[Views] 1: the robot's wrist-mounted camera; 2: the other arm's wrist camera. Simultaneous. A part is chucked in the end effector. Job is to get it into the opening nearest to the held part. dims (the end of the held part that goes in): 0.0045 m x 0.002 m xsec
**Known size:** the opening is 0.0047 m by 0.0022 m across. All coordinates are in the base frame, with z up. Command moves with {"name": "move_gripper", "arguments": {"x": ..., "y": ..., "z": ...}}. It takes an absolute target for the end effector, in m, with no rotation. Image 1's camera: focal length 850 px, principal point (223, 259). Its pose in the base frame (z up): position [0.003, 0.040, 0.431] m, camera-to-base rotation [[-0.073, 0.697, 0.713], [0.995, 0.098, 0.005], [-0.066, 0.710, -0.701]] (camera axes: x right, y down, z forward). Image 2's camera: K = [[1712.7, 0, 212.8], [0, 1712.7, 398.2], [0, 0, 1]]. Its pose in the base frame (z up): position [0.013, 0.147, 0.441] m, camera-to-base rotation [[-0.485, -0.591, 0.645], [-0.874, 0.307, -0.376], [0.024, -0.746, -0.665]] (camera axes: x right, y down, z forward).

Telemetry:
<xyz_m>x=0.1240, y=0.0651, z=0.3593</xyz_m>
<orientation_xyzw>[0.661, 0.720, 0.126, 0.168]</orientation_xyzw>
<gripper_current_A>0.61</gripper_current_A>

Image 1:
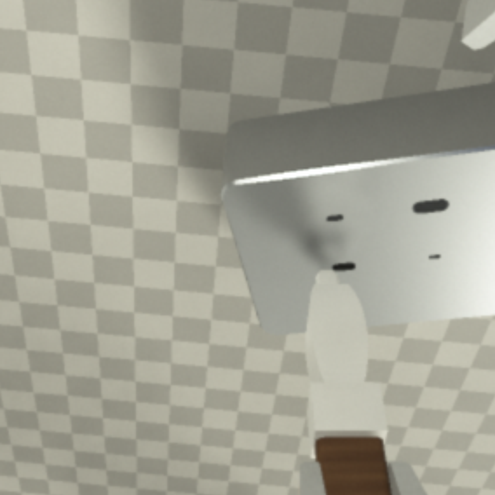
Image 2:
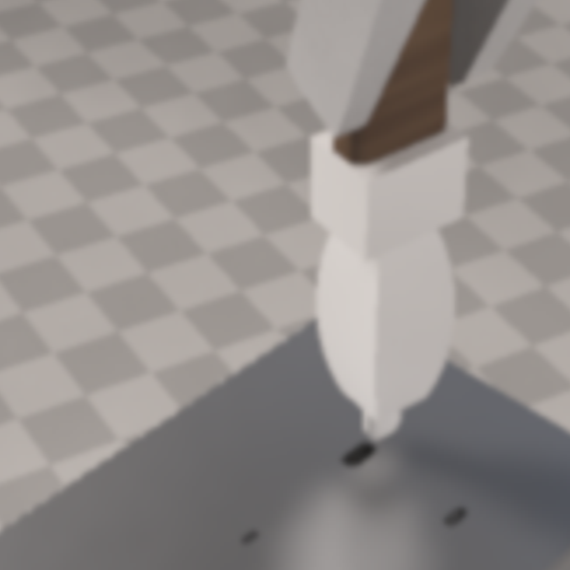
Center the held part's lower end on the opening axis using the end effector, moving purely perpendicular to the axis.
{"name": "move_gripper", "arguments": {"x": 0.1232, "y": 0.0684, "z": 0.3593}}
